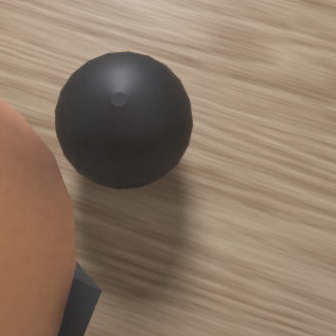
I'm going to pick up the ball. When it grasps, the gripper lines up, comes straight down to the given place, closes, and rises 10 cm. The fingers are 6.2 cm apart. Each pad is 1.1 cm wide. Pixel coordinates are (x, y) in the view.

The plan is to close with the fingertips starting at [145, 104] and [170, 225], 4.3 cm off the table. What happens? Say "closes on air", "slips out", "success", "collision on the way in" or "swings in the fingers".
collision on the way in
